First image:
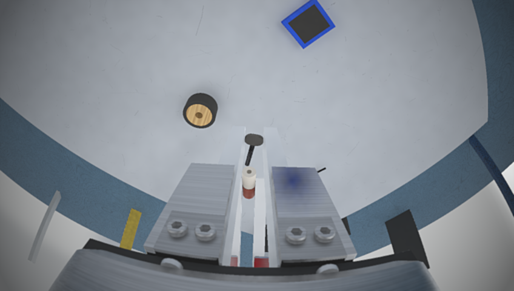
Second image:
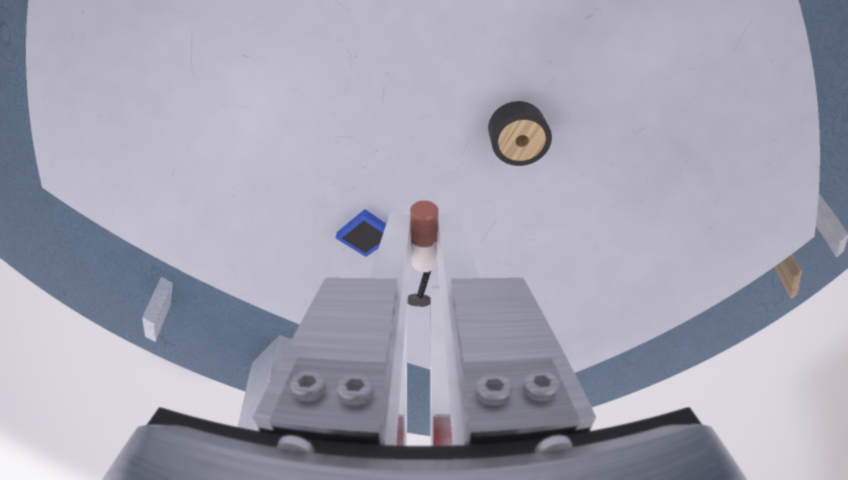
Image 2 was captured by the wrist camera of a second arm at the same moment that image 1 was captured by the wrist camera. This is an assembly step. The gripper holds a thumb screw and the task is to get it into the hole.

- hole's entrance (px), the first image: [249, 171]
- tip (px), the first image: [247, 164]
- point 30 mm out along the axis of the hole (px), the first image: [249, 147]
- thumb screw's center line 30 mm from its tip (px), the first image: [254, 139]
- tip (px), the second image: [427, 269]
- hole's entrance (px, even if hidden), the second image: [424, 262]
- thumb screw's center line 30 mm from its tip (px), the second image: [418, 301]
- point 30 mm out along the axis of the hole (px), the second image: [424, 294]
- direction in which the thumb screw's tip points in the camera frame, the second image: [0.17, -0.68, -0.72]
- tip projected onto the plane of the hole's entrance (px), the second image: [428, 260]
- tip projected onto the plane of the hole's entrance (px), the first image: [247, 170]

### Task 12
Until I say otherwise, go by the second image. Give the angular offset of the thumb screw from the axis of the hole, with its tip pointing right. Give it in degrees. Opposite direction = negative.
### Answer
10

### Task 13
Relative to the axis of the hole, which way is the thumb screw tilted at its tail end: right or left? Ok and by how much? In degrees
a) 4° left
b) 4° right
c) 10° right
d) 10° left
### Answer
d

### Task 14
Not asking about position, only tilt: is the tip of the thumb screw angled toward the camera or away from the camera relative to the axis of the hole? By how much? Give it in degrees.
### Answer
away, 1°

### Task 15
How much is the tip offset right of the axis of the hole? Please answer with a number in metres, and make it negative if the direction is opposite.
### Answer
0.002

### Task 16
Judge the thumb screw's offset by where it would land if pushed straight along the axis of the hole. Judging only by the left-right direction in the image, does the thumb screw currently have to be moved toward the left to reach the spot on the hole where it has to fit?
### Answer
Yes

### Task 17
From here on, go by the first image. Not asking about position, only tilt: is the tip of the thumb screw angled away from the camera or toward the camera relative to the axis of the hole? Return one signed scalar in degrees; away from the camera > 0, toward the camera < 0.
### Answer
2

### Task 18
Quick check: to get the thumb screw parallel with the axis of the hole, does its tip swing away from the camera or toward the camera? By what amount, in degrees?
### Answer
toward, 2°
